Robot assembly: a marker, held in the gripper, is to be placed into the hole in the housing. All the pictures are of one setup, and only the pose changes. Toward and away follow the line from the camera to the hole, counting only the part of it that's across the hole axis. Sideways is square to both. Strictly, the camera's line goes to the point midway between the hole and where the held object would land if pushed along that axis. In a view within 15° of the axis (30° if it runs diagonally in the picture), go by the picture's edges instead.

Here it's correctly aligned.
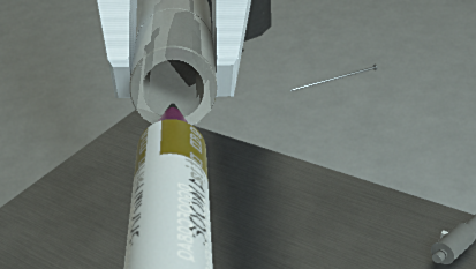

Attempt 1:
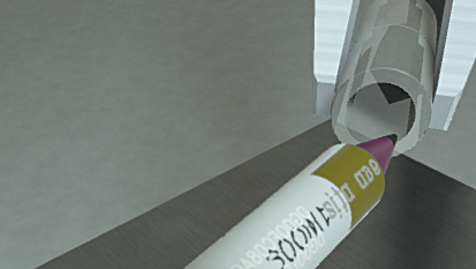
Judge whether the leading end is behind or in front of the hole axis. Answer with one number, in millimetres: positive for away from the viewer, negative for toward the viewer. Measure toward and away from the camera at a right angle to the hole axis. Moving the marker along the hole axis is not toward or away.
2.2
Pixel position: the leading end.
x=394, y=136

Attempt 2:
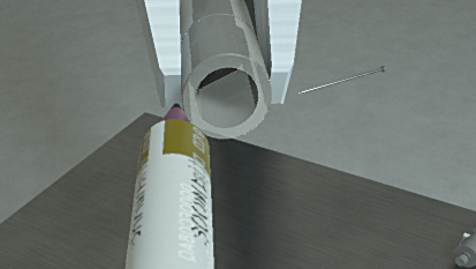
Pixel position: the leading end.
x=176, y=106

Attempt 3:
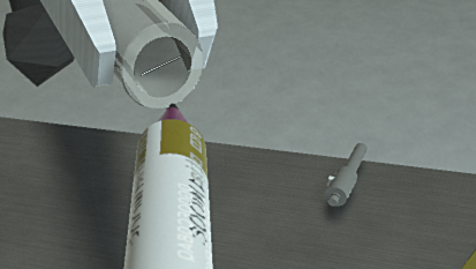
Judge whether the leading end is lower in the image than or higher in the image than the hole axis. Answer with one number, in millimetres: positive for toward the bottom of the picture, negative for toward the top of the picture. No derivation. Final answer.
4.2
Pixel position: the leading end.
x=172, y=106

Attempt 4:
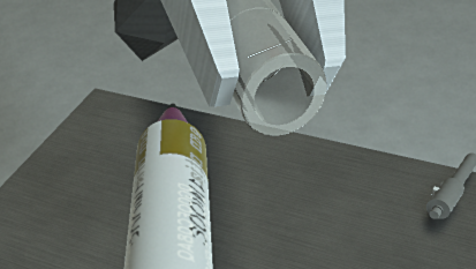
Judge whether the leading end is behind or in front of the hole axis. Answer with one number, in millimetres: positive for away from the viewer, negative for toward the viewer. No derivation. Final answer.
-14.5
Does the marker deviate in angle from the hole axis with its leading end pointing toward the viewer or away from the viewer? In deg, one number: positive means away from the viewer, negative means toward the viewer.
9
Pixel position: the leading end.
x=172, y=106

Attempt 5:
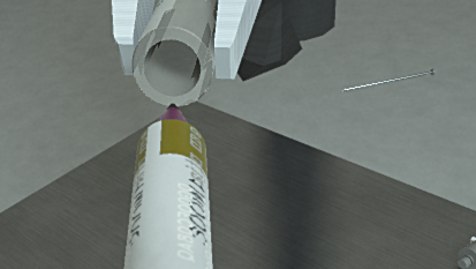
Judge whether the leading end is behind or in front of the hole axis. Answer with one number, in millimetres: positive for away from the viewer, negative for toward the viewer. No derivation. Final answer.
-1.7
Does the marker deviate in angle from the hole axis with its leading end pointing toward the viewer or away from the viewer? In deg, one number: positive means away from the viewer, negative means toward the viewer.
3
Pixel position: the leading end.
x=172, y=106

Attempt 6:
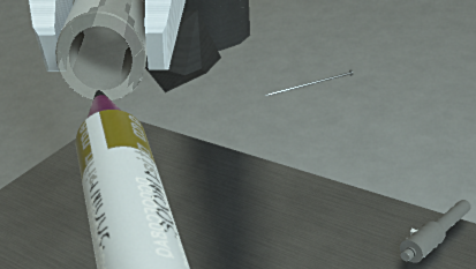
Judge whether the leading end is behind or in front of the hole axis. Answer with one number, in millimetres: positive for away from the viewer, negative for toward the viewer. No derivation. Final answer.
4.1
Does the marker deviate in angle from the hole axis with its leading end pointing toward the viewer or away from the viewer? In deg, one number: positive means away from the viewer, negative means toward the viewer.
-1
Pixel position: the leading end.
x=98, y=92

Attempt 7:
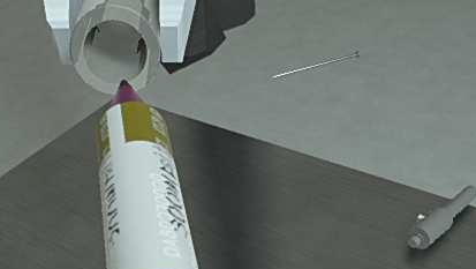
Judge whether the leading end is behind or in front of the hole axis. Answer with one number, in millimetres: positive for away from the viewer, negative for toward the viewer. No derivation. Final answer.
2.5
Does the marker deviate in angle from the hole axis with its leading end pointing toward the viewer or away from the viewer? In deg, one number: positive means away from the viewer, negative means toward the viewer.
-3
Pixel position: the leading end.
x=123, y=82
